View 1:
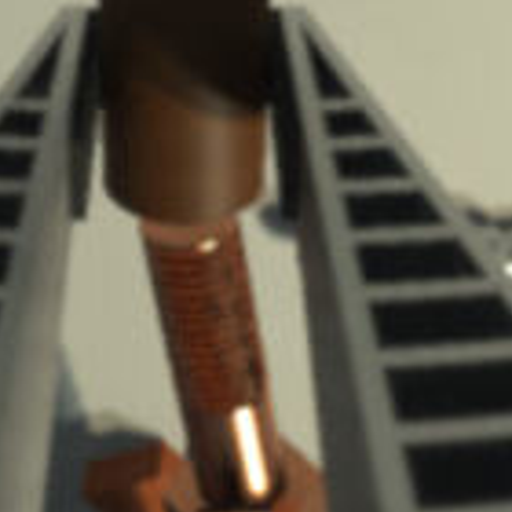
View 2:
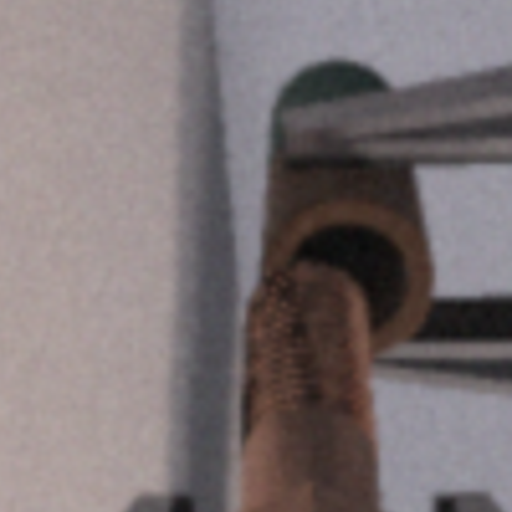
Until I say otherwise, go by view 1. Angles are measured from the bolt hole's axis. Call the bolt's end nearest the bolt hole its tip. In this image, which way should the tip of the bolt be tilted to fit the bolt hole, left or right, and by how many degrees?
Right, 9 degrees
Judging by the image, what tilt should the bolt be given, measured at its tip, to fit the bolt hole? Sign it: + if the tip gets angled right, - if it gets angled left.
9°
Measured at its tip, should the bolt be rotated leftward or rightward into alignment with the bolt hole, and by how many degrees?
Rightward, 9°
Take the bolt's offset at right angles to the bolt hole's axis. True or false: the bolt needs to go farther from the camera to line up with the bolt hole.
False
